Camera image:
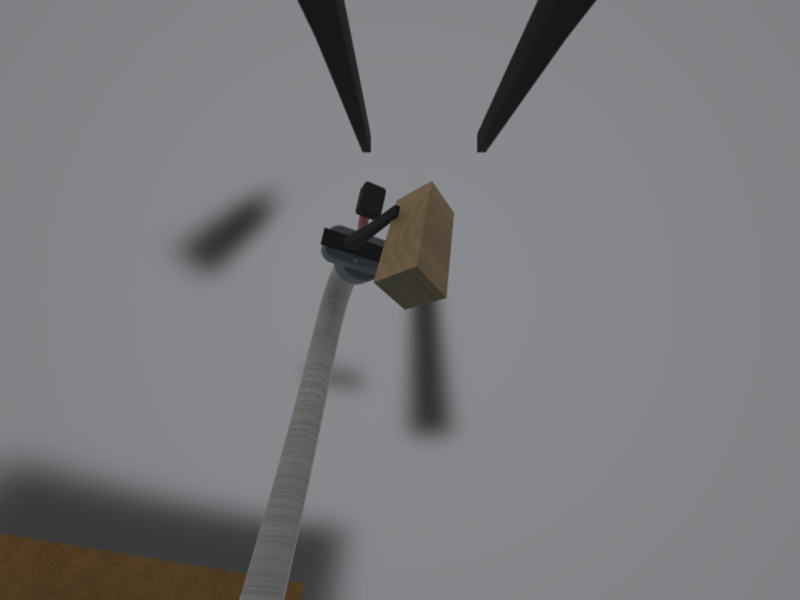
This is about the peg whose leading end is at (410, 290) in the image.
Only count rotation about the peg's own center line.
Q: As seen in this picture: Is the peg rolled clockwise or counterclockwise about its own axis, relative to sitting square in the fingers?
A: clockwise

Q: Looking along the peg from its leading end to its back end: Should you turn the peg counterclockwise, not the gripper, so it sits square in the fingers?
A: yes
